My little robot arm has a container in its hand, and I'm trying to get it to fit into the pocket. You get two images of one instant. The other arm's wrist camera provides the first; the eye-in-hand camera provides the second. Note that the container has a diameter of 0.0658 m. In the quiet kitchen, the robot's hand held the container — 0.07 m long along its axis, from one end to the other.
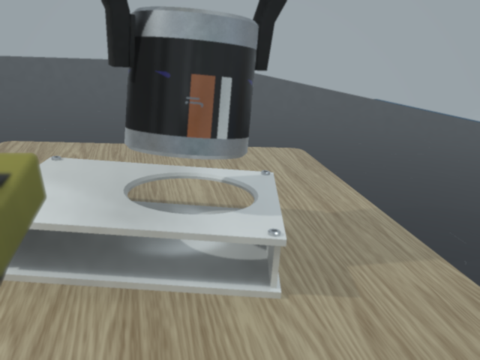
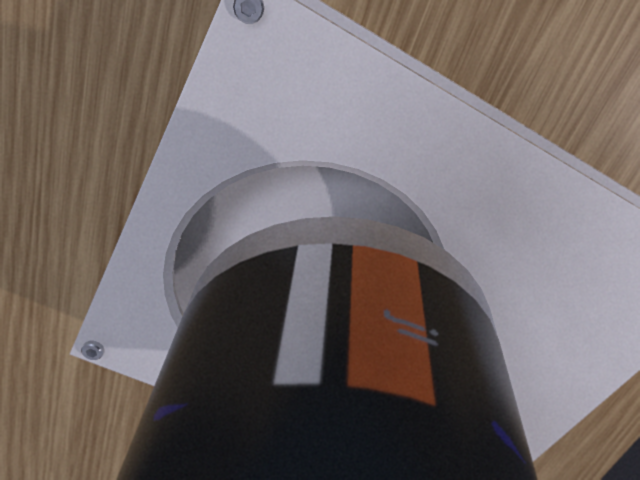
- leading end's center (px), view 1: (186, 150)
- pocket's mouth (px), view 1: (191, 191)
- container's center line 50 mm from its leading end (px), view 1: (193, 56)
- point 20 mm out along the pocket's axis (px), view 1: (193, 157)
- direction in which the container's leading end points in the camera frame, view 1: [-0.09, 0.98, 0.17]
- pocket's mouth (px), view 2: (306, 293)
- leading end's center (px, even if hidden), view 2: (337, 336)
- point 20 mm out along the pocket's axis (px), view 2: (304, 343)
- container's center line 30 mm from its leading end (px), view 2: (329, 461)
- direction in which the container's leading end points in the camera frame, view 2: [0.07, -0.58, 0.81]
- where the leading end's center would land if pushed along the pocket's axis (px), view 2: (334, 271)
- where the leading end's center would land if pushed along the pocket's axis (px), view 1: (184, 196)

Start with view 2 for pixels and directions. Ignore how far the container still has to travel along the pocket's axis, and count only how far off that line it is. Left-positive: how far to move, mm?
8 mm

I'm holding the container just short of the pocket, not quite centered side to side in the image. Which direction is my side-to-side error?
Rightward.

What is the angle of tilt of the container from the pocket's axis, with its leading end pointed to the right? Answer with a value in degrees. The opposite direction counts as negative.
4

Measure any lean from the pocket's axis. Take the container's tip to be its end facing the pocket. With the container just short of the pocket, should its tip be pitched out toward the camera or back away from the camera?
Back away from the camera

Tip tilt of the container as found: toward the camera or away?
As found, the tip is tilted 5° toward the camera.

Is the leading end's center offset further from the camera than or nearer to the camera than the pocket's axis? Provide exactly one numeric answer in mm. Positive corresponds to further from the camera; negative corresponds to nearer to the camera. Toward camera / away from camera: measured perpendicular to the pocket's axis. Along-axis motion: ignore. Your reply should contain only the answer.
-7

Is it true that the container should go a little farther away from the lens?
Yes
